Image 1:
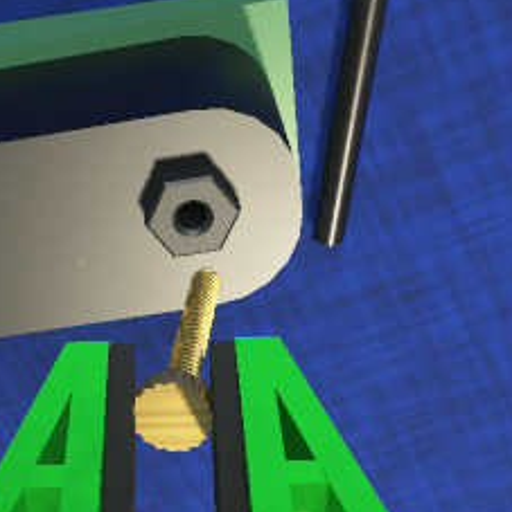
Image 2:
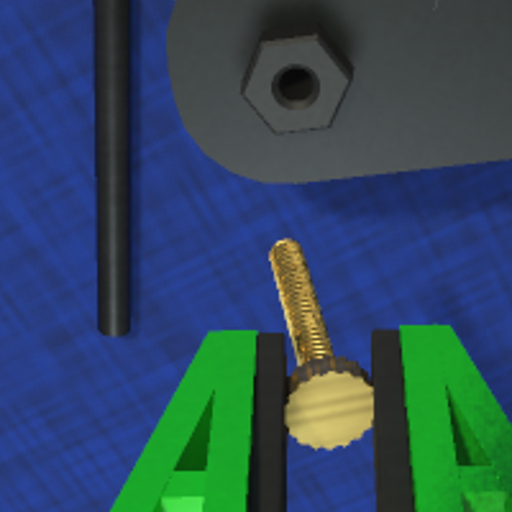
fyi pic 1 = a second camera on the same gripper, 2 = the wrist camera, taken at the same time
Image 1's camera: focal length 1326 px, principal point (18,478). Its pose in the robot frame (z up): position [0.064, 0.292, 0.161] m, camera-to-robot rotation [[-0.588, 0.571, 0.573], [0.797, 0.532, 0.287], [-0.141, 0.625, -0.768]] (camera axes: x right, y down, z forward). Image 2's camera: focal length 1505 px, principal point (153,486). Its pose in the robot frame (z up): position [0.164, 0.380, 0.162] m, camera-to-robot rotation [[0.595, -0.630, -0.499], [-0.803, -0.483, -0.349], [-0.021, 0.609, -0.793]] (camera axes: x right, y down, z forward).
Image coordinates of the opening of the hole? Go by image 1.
(193,218)

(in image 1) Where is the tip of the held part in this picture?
(206,280)

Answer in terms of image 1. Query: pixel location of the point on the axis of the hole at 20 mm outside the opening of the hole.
(207,306)

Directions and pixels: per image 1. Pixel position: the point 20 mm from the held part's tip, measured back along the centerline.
(178,391)

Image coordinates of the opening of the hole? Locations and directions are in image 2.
(295,87)

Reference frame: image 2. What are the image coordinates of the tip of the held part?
(286,252)

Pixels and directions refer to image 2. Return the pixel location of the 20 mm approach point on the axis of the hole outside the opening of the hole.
(282,182)

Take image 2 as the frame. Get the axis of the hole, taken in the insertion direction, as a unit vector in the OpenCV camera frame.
[0.13, -0.62, 0.77]

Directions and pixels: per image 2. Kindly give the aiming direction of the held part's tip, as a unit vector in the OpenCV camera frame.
[-0.07, -0.62, 0.78]

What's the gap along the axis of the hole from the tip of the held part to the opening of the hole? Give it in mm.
23.4 mm

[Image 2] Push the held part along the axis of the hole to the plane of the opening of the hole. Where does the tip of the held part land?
(301,135)

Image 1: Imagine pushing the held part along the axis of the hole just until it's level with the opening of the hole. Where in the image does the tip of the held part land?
(189,178)

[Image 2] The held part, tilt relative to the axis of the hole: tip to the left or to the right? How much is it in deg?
Left, 12°

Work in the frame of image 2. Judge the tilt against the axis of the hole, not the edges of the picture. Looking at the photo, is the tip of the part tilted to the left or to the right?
To the left.

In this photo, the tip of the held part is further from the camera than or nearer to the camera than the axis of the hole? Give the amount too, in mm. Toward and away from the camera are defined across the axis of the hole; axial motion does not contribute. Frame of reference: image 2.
Further, 4.9 mm

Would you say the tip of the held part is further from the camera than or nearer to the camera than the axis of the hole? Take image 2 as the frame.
Further

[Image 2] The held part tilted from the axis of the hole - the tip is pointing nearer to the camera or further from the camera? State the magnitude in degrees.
Further, 1°
